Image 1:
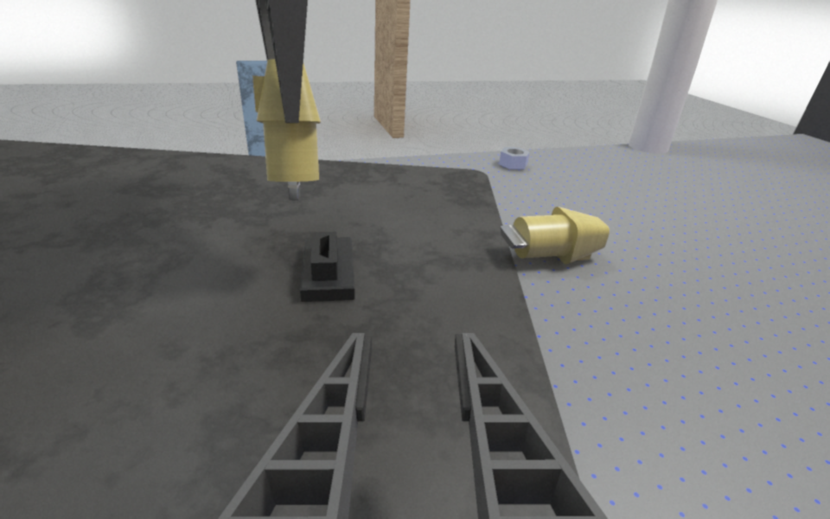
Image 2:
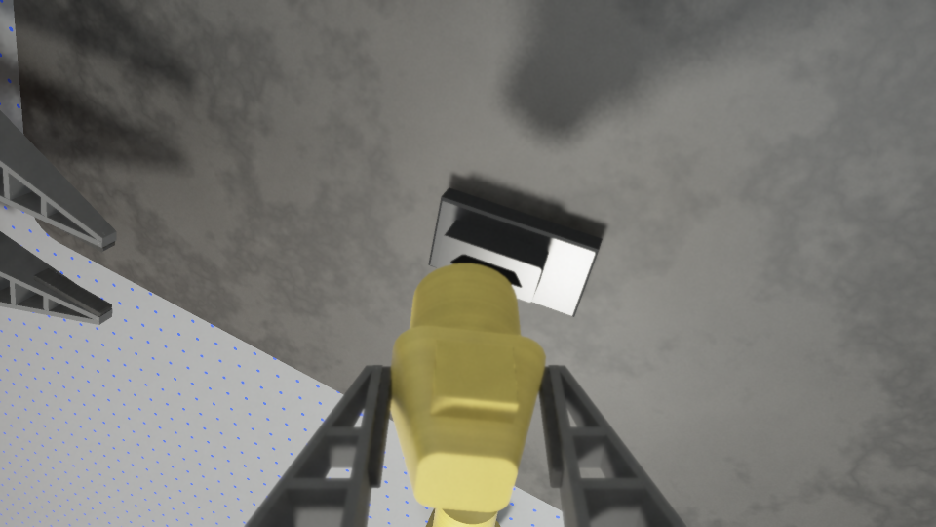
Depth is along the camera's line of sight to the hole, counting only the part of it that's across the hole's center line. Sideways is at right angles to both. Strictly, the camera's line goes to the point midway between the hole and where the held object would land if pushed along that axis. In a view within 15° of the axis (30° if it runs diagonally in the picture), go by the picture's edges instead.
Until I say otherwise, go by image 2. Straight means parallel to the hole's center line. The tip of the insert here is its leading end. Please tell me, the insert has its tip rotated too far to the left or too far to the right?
Too far to the left.

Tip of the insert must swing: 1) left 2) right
2

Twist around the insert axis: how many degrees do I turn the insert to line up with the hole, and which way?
2.8°, clockwise

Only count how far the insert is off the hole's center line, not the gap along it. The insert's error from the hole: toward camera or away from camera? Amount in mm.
Toward camera, 14 mm.

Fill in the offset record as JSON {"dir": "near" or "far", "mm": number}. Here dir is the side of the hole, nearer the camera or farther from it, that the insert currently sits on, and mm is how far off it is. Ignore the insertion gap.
{"dir": "near", "mm": 14}

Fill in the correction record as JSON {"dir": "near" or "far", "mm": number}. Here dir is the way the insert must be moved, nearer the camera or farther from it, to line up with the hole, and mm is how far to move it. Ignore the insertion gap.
{"dir": "far", "mm": 14}
